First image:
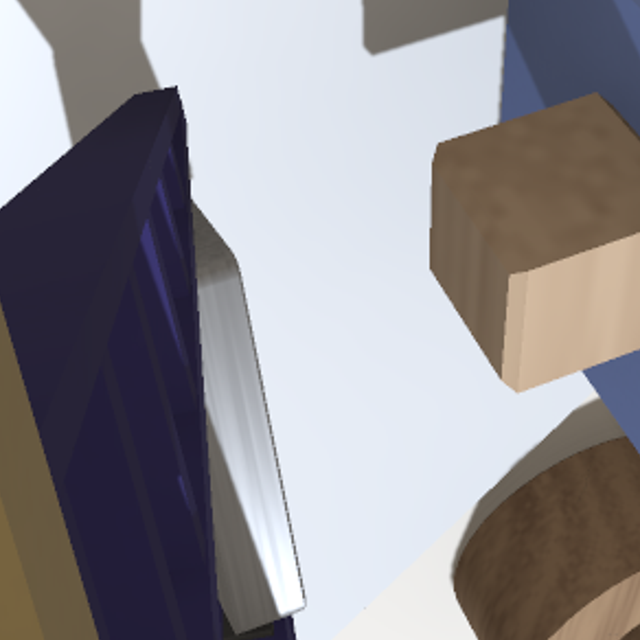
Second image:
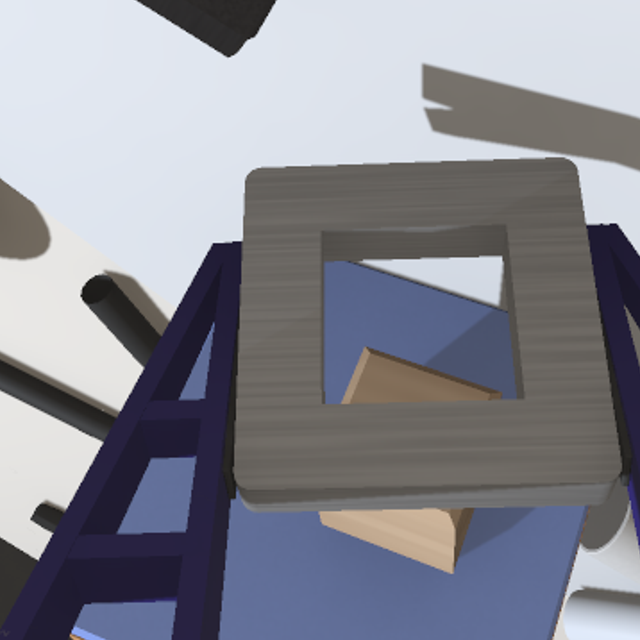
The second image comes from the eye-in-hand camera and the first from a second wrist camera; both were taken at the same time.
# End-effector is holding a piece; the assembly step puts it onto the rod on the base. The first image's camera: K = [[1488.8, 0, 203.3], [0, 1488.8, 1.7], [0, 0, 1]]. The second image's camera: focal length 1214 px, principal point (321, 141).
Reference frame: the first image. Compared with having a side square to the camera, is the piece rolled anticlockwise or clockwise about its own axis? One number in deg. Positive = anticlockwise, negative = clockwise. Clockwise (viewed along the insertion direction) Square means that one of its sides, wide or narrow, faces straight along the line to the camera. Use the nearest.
-30
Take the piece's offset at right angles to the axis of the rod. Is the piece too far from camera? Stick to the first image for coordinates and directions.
No
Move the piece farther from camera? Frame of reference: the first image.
Yes
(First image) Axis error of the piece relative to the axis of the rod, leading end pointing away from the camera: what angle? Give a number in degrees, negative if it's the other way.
0
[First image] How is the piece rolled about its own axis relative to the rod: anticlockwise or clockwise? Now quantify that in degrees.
22 deg anticlockwise
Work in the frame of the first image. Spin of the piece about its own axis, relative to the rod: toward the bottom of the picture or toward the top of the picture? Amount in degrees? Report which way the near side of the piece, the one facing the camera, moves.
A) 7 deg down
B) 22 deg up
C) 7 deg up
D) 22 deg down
B
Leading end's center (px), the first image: (215, 349)
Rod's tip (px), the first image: (466, 271)
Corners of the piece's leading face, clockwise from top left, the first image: (134, 122), (238, 257), (310, 617), (197, 417)
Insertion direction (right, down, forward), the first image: [0.94, -0.27, 0.22]
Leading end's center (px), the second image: (417, 340)
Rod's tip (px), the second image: (407, 429)
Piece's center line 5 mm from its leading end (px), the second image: (417, 317)
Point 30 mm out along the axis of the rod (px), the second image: (403, 314)
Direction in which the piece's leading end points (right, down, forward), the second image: [0.06, 0.57, 0.82]
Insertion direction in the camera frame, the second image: [0.07, 0.57, 0.82]
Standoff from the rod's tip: 26 mm
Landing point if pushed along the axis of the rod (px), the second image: (419, 437)
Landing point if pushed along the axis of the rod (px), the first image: (468, 263)
